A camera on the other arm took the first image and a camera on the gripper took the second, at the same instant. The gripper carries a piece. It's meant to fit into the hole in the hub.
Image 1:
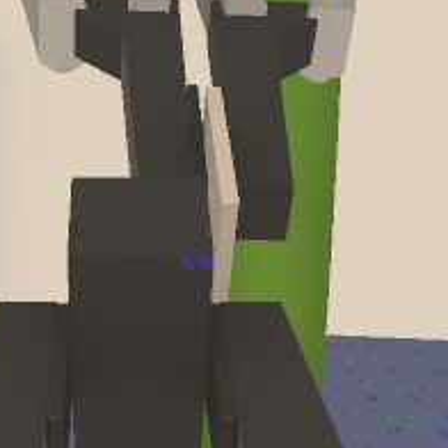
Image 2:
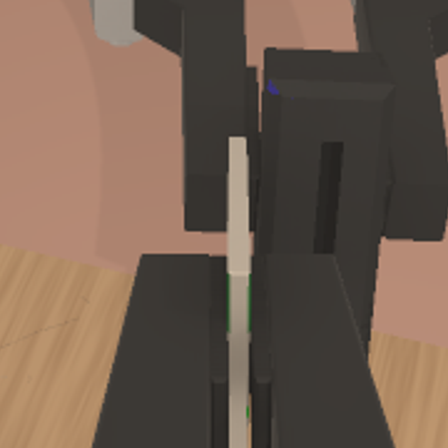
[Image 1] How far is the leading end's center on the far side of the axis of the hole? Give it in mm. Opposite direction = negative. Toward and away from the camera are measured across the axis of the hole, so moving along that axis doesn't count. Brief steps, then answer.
Image 1: leading end at (221, 284), hole at (133, 297)
Image 2: leading end at (236, 227), hole at (324, 235)
Let g be the gap along the axis, d the offset away from image 1's camera, and s the offset to the right in image 1
s ≈ 11.0 mm
In image 1 it looks 1.4 mm out along the axis: 0.65 g - 0.76 d + 0.05 s = 1.4
In image 2 it looks -3.1 mm out along the axis: 0.41 g + 0.86 d - 0.3 s = -3.1
Solving: g = 1.0 mm, d = -0.3 mm
Answer: -0.3
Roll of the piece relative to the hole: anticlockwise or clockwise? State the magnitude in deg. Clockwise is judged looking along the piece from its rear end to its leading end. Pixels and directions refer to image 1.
2° anticlockwise
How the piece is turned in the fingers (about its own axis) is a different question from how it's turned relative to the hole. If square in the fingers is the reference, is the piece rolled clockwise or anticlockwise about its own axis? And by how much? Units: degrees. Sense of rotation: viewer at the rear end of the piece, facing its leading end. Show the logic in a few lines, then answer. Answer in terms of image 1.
Across its leading end, its midline runs from (212, 284) to (229, 284)
Square in the fingers, that would run from (212, 284) to (229, 284)
So it's rolled about 0°
Answer: 0°
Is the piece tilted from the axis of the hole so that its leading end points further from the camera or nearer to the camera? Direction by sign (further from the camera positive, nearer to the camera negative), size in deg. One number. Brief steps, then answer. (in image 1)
Leading end at (221, 284)
30 mm back along its center line: (206, 166)
If it were straight, that would be at (206, 152)
The difference has a component of 13.9 px further from the camera
At about 5.7 px/mm, that's 13.9 / 5.7 = 2.4 mm
Its rear end leans asin(2.4 / 30) = 5° that way, so its leading end points nearer to the camera
Answer: -5
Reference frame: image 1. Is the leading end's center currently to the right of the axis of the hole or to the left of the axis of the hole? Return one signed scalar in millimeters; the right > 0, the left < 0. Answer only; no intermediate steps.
11.0
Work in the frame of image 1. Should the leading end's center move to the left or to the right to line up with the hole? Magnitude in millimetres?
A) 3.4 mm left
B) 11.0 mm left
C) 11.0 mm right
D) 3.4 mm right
B
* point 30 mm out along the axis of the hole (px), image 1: (131, 163)
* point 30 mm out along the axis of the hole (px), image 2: (348, 355)
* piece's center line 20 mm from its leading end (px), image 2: (237, 314)
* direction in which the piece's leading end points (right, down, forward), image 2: [0.00, -0.45, 0.90]
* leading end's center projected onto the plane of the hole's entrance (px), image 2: (236, 223)
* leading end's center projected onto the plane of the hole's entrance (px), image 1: (221, 290)
